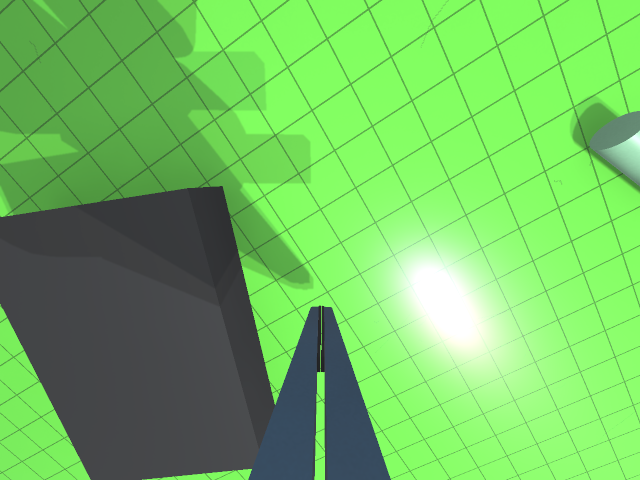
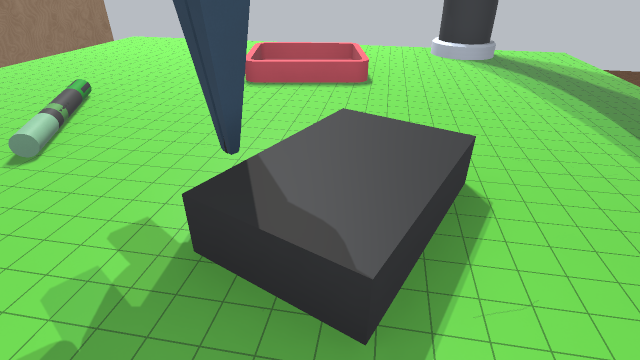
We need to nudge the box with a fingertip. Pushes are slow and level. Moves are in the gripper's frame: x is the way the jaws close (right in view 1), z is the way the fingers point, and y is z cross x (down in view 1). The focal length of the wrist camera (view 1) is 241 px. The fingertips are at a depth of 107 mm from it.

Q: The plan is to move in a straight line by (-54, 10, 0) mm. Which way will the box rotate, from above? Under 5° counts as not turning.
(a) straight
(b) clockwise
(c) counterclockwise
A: a

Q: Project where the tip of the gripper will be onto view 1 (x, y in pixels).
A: (203, 329)

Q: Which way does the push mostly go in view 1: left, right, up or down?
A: left

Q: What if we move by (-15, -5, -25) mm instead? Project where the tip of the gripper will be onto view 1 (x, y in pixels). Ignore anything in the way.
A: (276, 336)

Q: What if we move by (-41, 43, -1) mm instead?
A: (235, 391)
